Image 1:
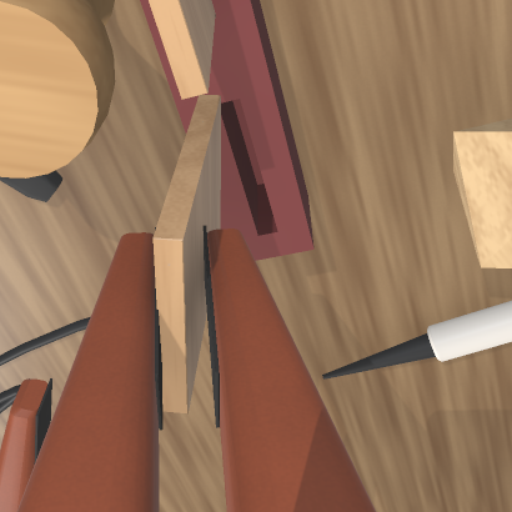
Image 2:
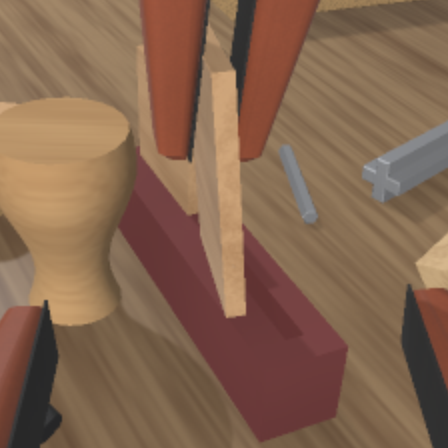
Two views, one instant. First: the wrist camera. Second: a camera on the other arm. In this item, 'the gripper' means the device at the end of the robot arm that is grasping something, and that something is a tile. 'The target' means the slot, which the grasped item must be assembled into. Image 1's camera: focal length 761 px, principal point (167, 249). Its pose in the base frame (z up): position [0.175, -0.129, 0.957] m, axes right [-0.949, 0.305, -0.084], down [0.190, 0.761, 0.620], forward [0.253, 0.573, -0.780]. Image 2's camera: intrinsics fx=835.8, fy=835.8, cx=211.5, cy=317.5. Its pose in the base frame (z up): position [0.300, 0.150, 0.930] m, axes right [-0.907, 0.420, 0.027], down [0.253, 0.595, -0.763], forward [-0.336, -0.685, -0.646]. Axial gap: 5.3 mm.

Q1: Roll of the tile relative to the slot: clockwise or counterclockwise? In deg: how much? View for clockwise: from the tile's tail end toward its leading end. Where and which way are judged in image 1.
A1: 15° clockwise

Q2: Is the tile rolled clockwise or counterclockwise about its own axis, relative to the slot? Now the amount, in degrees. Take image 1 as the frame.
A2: 15° clockwise

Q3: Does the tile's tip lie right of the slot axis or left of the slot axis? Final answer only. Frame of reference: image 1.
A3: Left

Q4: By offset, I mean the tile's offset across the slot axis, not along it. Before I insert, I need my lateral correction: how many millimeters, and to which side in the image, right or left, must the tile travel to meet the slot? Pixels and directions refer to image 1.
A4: 10.6 mm, right

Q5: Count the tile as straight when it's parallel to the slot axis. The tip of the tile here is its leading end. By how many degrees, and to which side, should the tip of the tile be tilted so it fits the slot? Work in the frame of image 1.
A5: 4° to the left

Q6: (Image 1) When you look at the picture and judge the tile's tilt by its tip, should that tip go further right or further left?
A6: The tip should go further left.

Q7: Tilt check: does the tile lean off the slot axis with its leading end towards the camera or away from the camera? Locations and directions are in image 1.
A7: Away

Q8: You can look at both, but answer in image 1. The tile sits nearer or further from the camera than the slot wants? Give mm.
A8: Nearer, 2.9 mm.
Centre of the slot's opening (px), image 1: (249, 171)
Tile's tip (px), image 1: (210, 172)
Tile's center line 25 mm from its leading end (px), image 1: (199, 220)
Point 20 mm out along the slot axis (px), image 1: (249, 213)
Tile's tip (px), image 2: (221, 273)
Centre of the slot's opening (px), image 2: (258, 291)
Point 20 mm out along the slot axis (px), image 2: (262, 235)
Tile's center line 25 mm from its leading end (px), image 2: (216, 197)
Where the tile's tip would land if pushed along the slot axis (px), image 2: (221, 287)
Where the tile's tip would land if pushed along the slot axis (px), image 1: (211, 161)
